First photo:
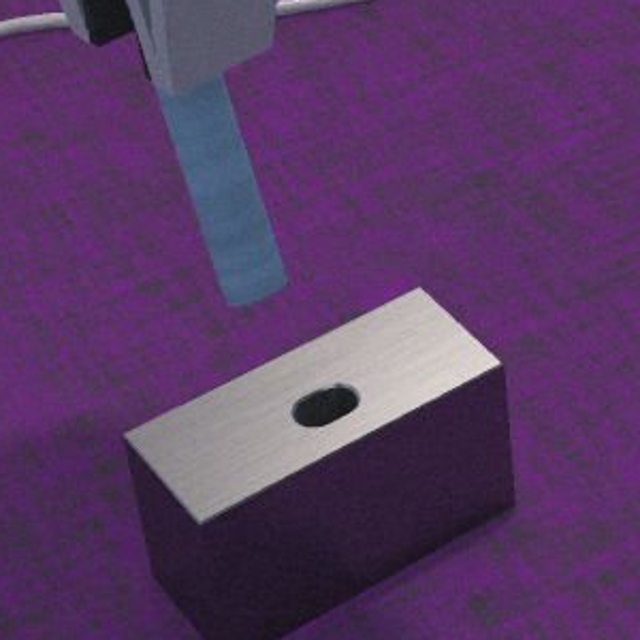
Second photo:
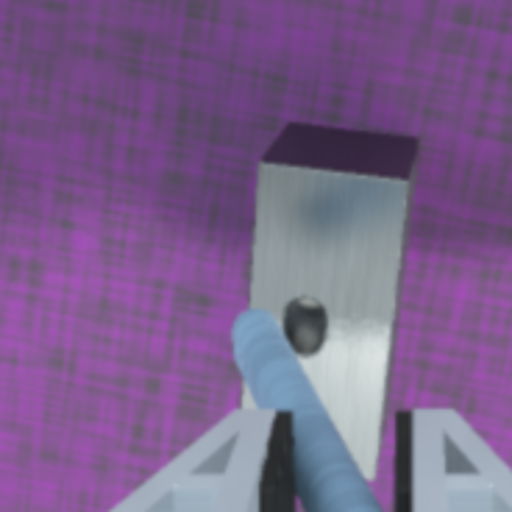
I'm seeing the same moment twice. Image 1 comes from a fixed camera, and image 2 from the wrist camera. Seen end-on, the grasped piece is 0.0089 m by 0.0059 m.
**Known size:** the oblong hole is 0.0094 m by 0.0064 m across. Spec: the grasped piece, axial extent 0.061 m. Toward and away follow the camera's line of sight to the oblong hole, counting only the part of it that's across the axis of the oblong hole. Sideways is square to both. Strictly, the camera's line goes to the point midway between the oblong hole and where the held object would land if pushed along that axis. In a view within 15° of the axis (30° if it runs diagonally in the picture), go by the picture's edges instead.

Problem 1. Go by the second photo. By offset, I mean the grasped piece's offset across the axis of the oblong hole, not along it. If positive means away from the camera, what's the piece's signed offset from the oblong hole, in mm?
-8 mm
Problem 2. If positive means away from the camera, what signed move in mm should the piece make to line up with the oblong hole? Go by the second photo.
+8 mm
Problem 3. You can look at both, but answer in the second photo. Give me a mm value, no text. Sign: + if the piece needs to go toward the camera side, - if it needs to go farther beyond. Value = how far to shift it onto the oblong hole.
-8
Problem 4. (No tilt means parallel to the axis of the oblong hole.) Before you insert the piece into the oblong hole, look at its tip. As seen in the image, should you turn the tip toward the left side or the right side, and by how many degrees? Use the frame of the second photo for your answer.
The right side, 21 degrees
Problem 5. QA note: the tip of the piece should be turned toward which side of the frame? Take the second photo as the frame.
Right
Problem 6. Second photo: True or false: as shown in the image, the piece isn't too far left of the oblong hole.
False
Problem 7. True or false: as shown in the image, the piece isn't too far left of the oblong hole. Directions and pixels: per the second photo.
False
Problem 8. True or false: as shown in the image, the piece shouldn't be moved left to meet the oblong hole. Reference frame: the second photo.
True
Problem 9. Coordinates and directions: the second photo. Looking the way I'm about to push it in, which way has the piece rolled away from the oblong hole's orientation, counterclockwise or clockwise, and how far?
Counterclockwise, 6°.
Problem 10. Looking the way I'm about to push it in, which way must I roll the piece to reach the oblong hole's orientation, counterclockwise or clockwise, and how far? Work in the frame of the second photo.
Clockwise, 6°.
